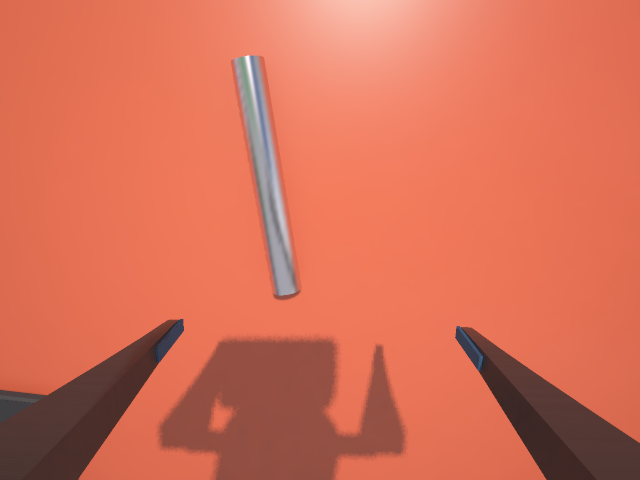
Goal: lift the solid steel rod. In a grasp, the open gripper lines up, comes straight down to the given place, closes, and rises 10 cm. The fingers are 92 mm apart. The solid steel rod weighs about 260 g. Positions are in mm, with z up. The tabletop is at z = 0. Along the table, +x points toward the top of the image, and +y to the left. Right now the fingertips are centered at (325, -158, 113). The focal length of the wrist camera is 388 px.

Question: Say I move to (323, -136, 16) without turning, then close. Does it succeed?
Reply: No.

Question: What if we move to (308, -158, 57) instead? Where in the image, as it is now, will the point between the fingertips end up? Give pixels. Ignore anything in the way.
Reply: (320, 308)

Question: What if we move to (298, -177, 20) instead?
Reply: (354, 298)

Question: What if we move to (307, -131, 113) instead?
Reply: (243, 374)

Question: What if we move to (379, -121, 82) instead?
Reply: (226, 161)

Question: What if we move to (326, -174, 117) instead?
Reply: (371, 331)

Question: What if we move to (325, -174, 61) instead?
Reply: (355, 278)

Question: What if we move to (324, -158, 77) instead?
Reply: (320, 292)

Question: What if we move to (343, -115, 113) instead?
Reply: (191, 277)
